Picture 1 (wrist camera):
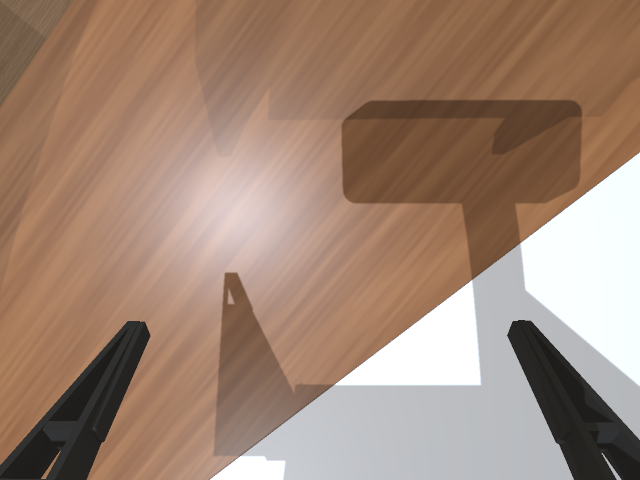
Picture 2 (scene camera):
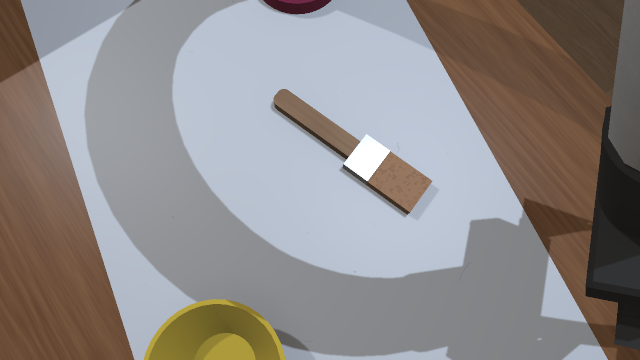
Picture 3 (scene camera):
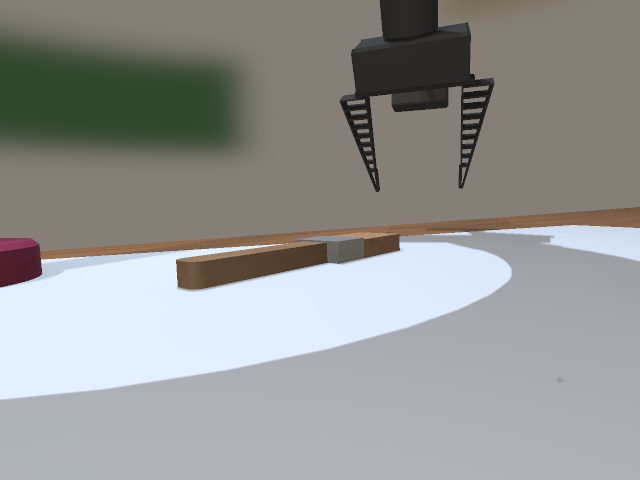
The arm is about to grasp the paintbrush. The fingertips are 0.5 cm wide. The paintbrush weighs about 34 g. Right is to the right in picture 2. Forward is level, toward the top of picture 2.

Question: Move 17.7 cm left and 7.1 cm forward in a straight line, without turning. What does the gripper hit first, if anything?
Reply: Nothing
